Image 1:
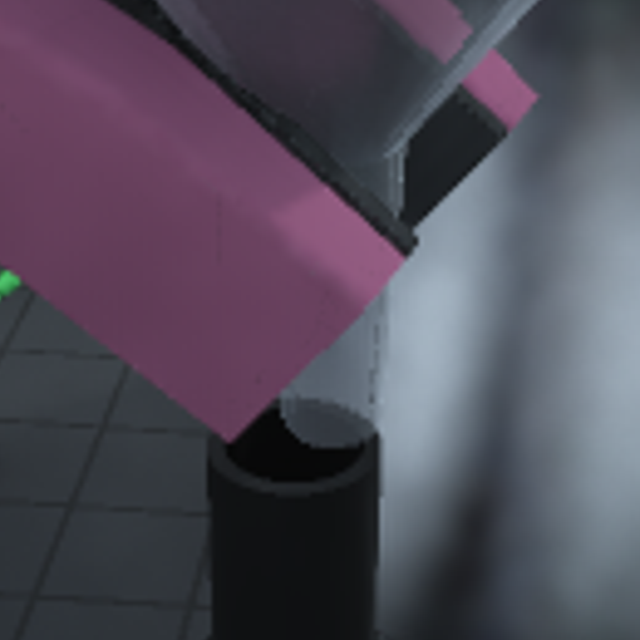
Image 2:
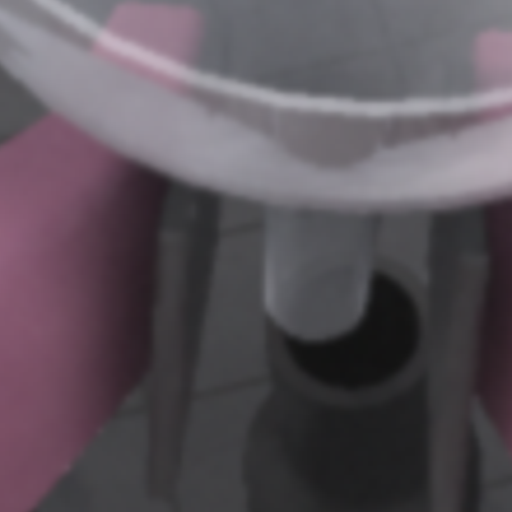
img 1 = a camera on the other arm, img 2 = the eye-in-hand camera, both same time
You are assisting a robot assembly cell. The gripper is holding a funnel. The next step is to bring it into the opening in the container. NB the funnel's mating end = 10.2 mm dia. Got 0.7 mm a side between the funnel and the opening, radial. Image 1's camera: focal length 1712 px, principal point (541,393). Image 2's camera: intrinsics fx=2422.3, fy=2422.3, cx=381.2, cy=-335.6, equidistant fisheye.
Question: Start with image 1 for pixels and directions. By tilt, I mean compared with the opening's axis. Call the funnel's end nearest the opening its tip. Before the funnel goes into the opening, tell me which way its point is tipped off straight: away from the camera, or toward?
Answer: Away
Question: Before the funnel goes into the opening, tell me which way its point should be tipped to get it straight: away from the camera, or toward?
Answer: Toward
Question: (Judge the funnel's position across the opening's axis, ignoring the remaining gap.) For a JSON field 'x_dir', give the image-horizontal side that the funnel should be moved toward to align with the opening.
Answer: left
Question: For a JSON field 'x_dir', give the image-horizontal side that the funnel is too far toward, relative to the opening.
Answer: right
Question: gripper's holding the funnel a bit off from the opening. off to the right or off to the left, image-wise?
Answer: to the right
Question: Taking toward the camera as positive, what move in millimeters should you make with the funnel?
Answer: 2.0 mm
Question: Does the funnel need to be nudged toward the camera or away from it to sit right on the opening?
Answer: Toward it
